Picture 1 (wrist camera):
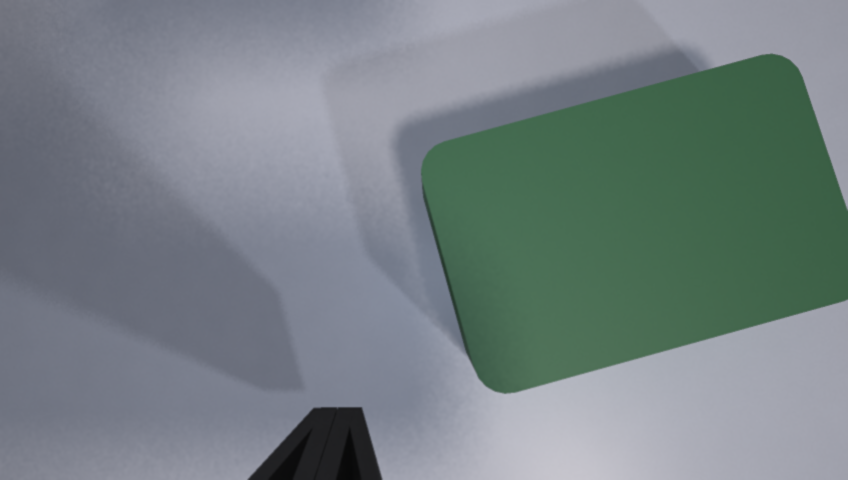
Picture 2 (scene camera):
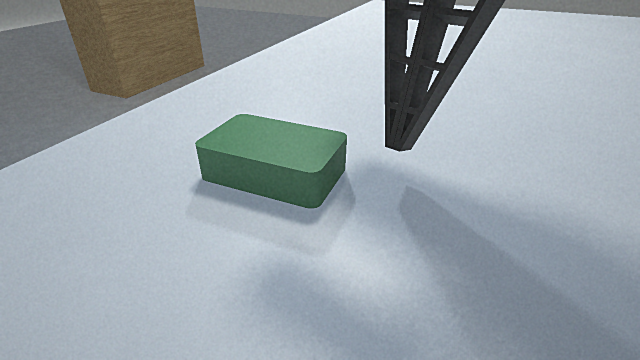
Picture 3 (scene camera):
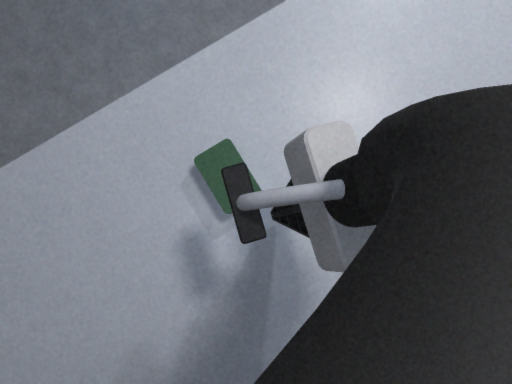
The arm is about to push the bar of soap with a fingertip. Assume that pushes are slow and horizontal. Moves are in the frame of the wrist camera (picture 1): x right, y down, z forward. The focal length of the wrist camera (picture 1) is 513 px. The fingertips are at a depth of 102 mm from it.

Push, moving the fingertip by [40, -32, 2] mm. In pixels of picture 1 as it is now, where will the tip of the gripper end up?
[540, 286]

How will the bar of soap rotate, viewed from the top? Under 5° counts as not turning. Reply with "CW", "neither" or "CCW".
neither

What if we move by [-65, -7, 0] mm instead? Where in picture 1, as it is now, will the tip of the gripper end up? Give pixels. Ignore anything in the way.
[15, 412]
